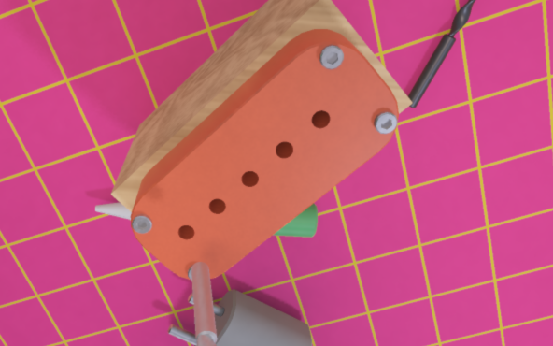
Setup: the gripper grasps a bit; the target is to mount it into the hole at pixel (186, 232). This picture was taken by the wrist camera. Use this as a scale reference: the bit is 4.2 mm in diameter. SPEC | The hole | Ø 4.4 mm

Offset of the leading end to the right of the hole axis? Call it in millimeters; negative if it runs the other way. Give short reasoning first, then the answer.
Leading end at (200, 268), hole at (186, 232)
Gap along the axis ≈ 17.8 mm
Pushed straight in, it lands at (202, 232)
Its miss has a component of 16.3 px right
Scale that way ≈ 3.79 px/mm
Offset = 16.3 / 3.79 = 4.3 mm
Answer: 4.3
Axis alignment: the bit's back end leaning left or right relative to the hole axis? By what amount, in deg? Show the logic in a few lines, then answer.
Leading end at (200, 268)
20 mm back along its center line: (204, 320)
If it were straight, that would be at (196, 320)
The difference has a component of 8.8 px right
At about 4.84 px/mm, that's 8.8 / 4.84 = 1.8 mm
Its back end leans asin(1.8 / 20) = 5° that way, so its leading end points left
Answer: 5° right
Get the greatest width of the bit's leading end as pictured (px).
14
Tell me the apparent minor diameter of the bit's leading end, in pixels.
12
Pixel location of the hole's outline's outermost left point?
(178, 231)
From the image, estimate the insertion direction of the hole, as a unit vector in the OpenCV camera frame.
[0.02, -0.48, 0.88]
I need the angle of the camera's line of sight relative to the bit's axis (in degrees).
33
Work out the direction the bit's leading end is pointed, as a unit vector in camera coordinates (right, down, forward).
[-0.07, -0.49, 0.87]
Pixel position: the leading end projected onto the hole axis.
(181, 268)
